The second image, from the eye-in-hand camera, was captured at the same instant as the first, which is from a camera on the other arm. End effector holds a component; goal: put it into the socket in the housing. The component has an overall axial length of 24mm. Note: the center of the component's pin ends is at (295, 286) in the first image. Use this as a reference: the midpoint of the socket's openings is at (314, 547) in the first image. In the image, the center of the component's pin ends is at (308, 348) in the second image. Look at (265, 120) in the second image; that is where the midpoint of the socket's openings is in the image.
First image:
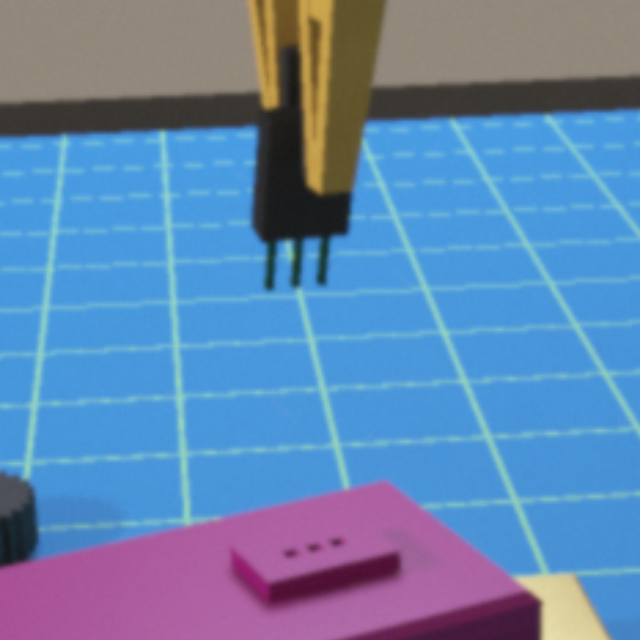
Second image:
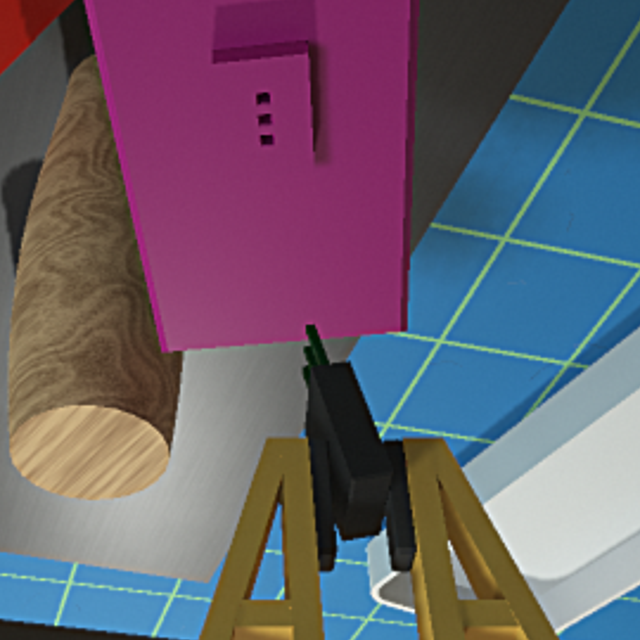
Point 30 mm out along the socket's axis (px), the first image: (309, 342)
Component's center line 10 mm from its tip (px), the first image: (300, 216)
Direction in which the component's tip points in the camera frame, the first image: [-0.08, 0.84, 0.53]
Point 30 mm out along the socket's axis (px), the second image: (275, 275)
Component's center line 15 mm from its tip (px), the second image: (343, 443)
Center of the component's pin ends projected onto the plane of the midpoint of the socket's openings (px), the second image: (291, 137)
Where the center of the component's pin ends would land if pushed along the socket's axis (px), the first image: (303, 562)

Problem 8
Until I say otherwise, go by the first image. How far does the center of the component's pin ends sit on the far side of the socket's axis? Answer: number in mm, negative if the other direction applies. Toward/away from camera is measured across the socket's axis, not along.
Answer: -4.5

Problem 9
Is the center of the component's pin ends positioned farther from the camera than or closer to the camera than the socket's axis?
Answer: Closer

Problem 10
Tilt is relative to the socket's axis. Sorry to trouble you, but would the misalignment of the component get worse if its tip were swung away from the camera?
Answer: Yes

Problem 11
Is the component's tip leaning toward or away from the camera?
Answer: It's leaning away from the camera.

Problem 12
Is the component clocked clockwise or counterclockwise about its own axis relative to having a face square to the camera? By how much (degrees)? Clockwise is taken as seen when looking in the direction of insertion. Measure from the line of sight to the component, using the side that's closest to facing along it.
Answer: 20.8° counterclockwise

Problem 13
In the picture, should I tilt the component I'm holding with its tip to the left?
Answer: No

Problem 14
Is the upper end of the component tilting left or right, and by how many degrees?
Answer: Right, 5.7 degrees

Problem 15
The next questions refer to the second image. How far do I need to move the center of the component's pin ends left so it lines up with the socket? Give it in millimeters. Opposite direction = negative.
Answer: 3.4

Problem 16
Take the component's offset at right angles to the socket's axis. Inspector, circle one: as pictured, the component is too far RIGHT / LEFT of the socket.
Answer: Right
